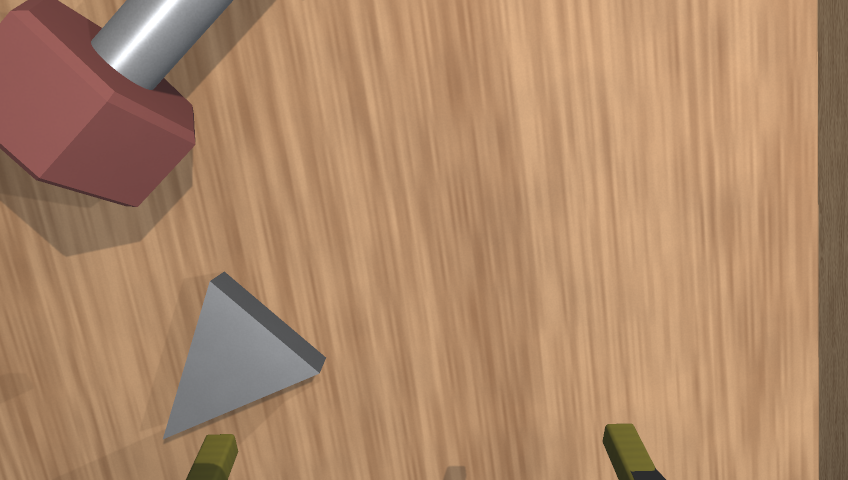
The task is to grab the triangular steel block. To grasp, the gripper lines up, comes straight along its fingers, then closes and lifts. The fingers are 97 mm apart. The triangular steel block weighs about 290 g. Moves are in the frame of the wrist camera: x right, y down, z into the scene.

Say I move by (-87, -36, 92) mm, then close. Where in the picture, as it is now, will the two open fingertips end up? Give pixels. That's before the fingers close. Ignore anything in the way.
(114, 279) and (334, 274)

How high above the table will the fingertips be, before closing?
7 mm

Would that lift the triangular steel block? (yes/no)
no

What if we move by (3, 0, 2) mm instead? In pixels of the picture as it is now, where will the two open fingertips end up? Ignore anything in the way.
(251, 440) and (613, 430)

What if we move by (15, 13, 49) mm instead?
(328, 425) and (597, 418)
